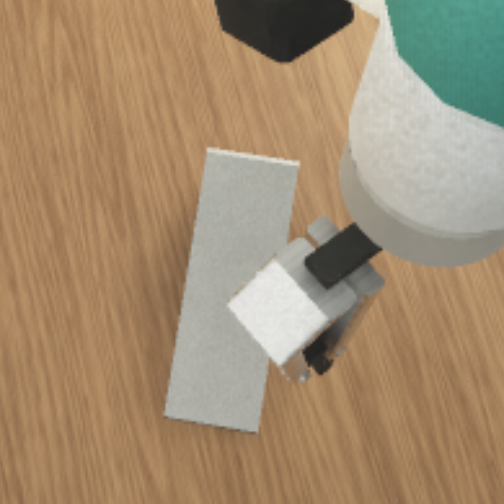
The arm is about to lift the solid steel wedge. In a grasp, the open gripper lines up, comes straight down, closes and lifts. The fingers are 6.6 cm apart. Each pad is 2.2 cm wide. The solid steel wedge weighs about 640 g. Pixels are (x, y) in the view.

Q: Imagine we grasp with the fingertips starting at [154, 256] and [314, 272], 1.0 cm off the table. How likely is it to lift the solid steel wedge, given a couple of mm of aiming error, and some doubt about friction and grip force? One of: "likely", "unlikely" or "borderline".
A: likely
